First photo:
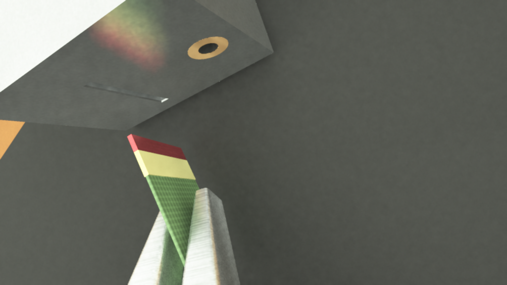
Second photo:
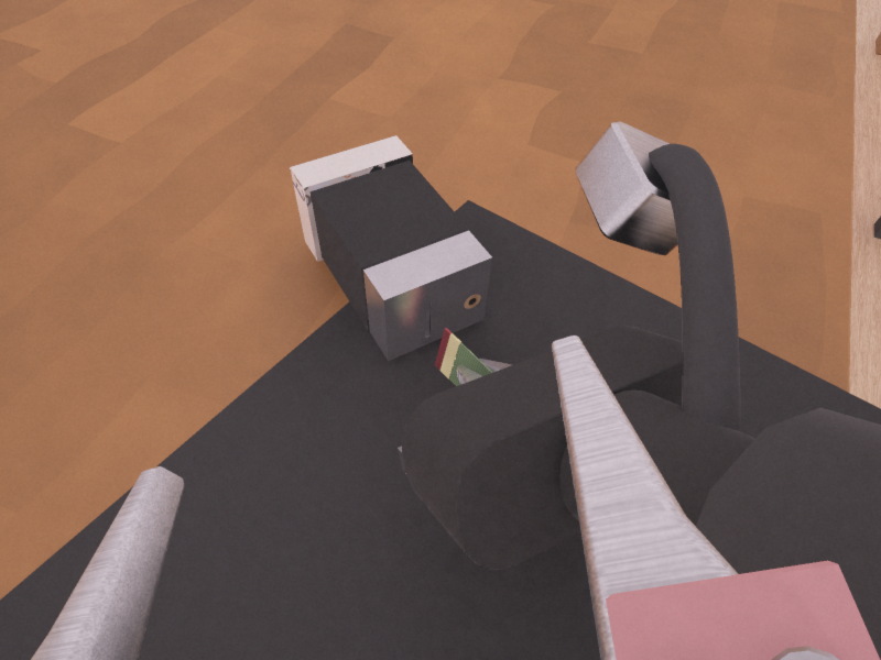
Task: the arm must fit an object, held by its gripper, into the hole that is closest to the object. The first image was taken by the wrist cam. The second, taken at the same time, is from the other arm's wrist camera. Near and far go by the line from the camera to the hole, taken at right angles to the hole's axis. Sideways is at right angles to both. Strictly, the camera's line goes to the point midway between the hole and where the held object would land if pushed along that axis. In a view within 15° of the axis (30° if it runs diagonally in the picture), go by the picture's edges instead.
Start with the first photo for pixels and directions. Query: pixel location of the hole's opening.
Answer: x=130, y=93

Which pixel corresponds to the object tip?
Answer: x=157, y=142

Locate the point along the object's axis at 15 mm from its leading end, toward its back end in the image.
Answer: x=181, y=196

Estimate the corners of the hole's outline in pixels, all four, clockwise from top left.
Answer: x=85, y=86, x=90, y=82, x=166, y=99, x=161, y=101

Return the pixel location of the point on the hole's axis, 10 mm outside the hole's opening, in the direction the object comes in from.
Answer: x=141, y=131

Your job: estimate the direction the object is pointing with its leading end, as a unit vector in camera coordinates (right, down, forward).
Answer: [-0.45, -0.86, 0.25]

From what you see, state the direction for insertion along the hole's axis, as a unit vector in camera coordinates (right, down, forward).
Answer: [-0.31, -0.93, 0.19]

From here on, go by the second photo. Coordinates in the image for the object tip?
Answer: x=440, y=346

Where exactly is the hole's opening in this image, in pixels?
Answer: x=428, y=320

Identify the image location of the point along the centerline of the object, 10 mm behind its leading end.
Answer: x=454, y=361

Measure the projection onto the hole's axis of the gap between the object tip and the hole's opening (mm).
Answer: 12.4 mm

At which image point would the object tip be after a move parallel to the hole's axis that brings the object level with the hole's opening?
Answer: x=427, y=327

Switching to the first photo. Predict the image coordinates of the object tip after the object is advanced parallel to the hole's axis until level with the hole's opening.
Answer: x=144, y=97

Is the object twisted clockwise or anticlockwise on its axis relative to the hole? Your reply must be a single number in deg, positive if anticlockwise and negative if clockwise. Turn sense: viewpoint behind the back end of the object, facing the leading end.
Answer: -12

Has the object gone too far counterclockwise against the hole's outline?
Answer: No

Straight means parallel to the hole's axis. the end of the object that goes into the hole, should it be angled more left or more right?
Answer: right

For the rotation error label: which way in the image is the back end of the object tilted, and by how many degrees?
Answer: Right, 8°

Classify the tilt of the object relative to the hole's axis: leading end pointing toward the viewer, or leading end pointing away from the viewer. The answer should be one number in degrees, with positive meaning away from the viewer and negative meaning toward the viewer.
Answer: 6

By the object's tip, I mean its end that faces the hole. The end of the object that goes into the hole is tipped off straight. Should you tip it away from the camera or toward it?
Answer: toward

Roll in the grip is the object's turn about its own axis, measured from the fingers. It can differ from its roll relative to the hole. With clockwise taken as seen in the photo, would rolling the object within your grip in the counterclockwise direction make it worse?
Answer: No

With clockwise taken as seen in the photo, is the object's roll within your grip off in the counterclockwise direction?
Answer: No

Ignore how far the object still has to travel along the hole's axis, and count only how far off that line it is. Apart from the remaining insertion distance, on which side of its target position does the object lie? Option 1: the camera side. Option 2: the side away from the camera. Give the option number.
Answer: 2

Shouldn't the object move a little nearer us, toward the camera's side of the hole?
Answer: Yes

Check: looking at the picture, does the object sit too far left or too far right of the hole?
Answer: Too far right

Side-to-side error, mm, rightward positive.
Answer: 3.0 mm
